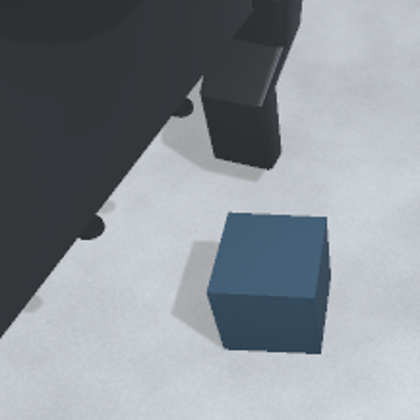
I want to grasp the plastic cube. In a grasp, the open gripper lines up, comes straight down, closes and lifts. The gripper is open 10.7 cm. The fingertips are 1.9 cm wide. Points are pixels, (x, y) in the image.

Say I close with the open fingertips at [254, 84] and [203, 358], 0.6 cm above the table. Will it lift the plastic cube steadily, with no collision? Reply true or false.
false
